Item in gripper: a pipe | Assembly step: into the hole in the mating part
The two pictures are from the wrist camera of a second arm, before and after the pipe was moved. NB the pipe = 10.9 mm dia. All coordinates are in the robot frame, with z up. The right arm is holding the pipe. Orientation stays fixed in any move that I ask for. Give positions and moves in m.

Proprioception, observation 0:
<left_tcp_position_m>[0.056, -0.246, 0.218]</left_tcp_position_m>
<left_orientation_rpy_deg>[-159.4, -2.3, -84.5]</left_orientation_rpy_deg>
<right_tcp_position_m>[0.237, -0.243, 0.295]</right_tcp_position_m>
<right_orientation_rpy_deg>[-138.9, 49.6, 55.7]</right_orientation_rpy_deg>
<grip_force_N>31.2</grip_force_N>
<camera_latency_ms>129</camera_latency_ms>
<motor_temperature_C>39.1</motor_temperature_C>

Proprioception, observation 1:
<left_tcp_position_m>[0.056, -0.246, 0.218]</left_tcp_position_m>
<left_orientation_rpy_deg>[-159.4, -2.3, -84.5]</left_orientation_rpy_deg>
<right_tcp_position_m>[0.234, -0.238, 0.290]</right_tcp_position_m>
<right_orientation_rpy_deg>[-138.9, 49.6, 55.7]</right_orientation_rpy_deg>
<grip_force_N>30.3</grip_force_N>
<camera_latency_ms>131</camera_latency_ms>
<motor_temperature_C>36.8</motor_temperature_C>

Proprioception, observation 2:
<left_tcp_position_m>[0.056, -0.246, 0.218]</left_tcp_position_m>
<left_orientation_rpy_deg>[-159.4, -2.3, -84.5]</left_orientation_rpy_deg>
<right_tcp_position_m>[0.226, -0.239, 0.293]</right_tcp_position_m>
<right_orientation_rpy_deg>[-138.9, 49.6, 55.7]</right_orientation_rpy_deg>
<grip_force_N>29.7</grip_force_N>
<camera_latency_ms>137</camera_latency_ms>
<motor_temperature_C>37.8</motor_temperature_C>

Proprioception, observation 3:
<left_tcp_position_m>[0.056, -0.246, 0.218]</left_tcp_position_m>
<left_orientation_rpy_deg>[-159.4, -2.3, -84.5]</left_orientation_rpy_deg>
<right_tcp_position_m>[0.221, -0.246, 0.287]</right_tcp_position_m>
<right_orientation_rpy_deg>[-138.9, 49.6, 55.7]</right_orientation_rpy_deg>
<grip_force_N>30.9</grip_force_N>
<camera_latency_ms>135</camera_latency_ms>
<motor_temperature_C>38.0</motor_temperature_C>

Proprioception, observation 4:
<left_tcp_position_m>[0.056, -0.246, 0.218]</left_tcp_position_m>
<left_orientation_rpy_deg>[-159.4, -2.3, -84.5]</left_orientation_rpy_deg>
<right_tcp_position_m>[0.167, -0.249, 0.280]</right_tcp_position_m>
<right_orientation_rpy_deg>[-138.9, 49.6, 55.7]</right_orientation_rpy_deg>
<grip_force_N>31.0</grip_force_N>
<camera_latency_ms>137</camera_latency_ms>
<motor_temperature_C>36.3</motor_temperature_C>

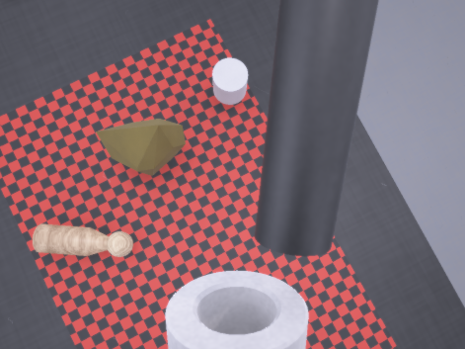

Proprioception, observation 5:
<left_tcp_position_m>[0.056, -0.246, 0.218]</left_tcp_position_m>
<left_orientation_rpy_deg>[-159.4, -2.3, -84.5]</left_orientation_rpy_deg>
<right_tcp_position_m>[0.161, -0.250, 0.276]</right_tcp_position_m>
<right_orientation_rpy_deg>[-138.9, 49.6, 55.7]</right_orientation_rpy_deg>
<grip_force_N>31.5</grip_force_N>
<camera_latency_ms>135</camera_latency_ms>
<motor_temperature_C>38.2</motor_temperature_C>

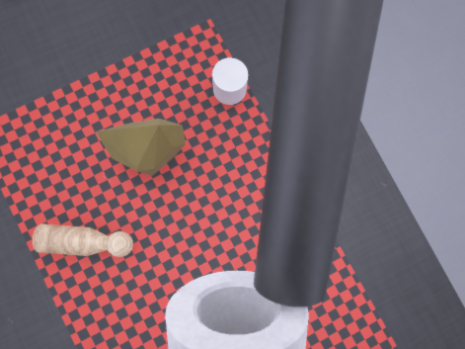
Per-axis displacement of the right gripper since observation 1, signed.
[-0.073, -0.012, -0.014]

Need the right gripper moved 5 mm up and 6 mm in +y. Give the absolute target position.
[0.161, -0.244, 0.281]
